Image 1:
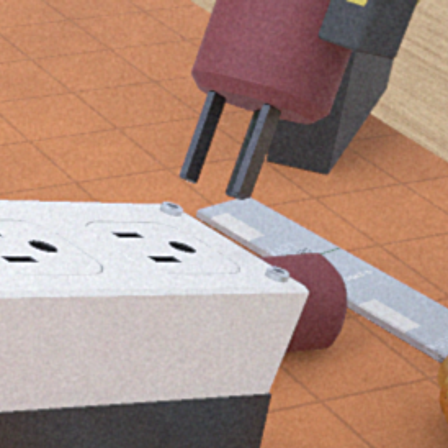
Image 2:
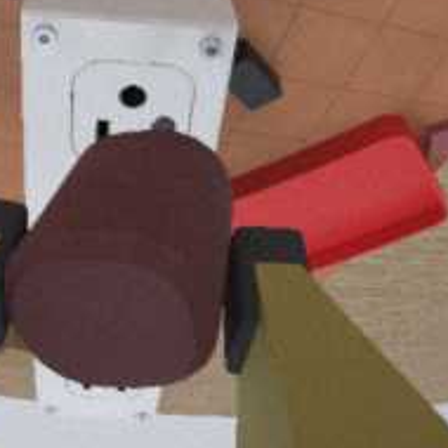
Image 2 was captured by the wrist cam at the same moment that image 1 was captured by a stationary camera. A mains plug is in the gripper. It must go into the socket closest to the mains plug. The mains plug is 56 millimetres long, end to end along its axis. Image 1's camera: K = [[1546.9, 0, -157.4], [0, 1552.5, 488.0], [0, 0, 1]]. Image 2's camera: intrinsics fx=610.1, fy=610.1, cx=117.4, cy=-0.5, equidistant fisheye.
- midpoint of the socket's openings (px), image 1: (163, 247)
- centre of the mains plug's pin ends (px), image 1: (223, 192)
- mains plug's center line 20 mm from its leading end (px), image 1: (256, 99)
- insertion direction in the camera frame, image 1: [-0.23, 0.85, 0.48]
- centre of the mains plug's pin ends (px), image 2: (169, 151)
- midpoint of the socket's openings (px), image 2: (130, 117)
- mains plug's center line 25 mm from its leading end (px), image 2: (147, 211)
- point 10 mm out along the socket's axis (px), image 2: (130, 144)
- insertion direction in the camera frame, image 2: [0.03, -0.42, 0.91]
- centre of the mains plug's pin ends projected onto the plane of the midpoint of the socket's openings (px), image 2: (166, 107)
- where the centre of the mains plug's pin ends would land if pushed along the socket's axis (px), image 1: (198, 262)
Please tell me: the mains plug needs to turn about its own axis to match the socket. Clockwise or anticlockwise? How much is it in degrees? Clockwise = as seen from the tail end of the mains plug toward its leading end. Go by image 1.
clockwise, 16 degrees
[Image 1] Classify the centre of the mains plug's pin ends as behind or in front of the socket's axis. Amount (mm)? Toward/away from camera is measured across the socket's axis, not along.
in front, 2.8 mm
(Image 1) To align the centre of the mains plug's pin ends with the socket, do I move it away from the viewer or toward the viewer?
away
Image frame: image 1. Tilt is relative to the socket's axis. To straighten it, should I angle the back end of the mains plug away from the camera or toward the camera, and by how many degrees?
Toward the camera, 18 degrees
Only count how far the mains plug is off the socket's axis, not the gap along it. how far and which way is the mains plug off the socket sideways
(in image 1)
8.3 mm right
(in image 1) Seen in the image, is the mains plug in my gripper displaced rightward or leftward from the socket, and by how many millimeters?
Rightward, 8.3 mm
